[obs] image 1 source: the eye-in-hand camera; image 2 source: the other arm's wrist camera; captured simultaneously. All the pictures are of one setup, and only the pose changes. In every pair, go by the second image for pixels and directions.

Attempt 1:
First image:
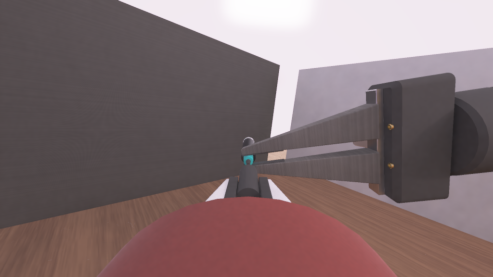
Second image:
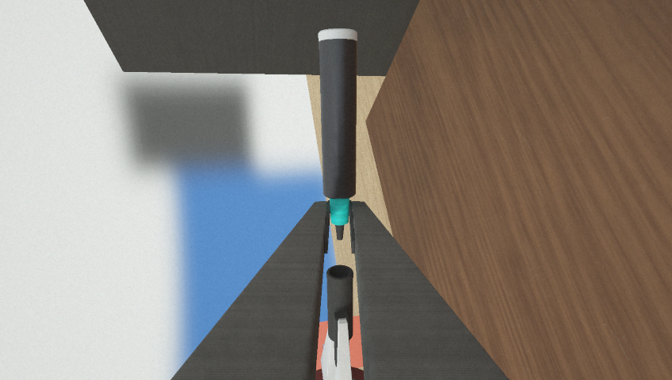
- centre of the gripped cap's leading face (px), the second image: (339, 271)
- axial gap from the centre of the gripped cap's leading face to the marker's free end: 18.8 mm

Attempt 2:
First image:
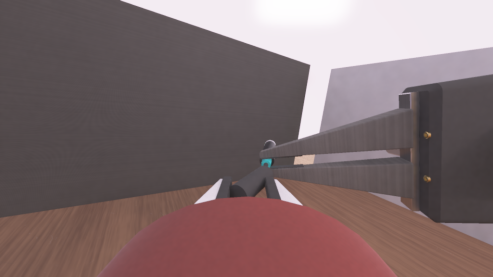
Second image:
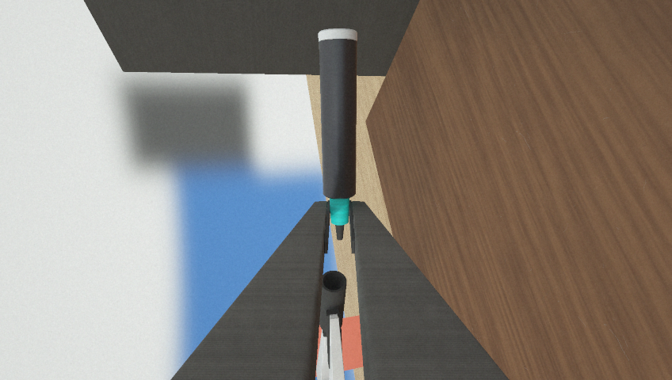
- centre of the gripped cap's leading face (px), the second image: (333, 281)
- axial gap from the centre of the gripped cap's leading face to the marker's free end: 23.1 mm
